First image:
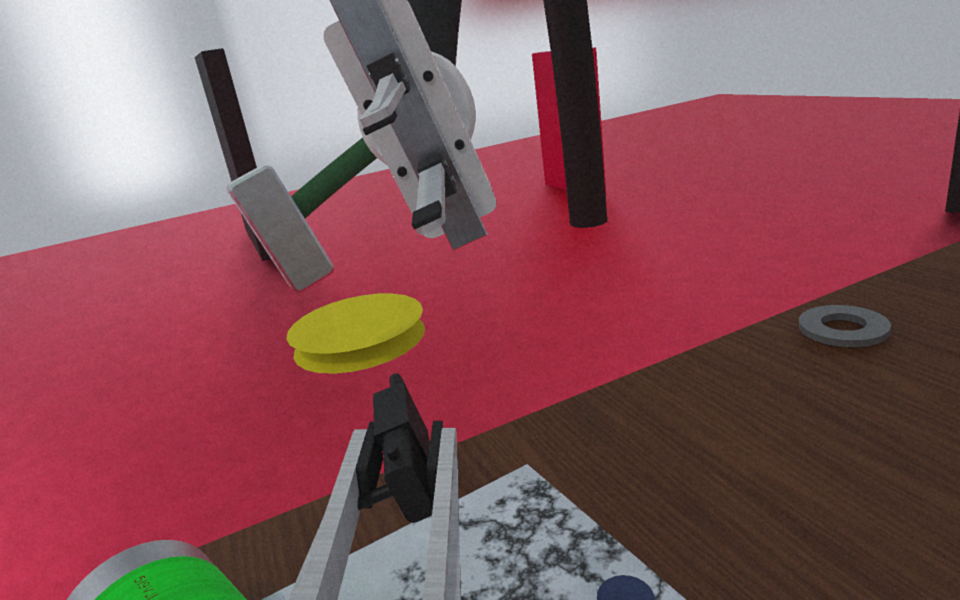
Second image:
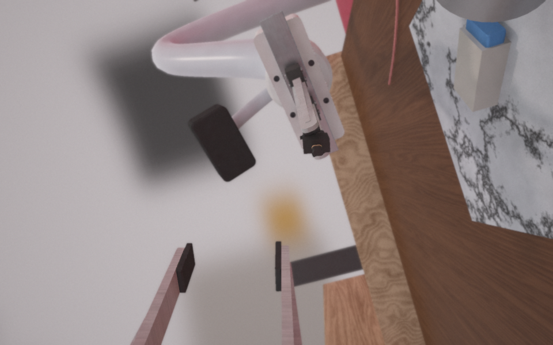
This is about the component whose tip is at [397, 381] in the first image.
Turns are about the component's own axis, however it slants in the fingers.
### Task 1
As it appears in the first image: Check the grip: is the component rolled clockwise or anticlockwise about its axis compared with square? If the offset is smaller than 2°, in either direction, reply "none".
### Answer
anticlockwise
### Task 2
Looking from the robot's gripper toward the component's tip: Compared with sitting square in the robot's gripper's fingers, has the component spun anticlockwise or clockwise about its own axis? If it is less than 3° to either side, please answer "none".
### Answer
anticlockwise
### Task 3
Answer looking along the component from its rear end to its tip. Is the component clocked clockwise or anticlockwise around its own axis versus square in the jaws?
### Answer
anticlockwise
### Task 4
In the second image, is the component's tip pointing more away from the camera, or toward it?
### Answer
toward
